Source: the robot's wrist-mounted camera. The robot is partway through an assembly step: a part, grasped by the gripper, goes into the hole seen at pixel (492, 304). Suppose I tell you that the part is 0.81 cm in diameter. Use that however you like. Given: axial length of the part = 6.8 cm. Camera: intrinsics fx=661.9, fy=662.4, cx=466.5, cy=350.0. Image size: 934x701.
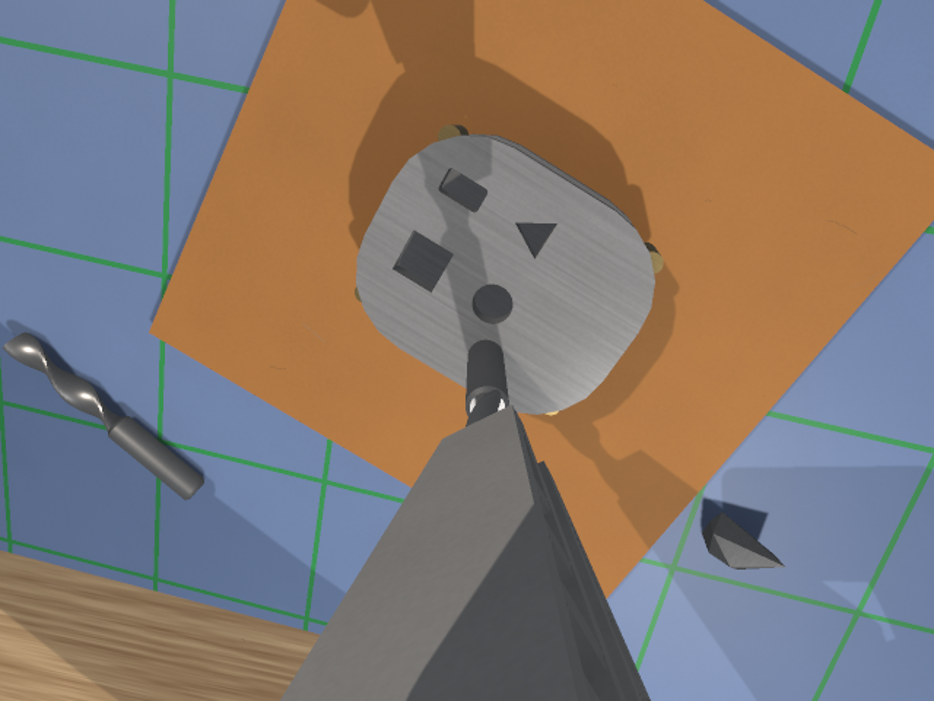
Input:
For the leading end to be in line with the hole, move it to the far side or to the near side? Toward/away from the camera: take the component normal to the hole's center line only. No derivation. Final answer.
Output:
Near side

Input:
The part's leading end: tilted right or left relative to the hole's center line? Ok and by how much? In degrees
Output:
Left, 6°

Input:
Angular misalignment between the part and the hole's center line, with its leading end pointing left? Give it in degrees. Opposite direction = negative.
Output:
6

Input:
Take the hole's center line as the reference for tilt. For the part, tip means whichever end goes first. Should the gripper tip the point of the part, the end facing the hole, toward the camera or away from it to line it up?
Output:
Toward the camera

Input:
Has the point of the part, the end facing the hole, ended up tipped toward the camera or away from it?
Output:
Away from it

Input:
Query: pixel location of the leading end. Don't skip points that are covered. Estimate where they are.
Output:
[485, 355]

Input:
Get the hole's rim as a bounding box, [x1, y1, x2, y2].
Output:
[472, 284, 512, 323]

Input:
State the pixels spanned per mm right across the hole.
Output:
4.5

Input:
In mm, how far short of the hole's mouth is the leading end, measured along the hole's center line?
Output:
1.6 mm

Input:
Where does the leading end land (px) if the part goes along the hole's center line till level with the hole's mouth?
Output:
[486, 353]

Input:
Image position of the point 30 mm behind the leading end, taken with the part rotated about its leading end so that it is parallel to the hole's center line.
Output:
[466, 409]

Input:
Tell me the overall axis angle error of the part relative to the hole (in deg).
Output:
7°
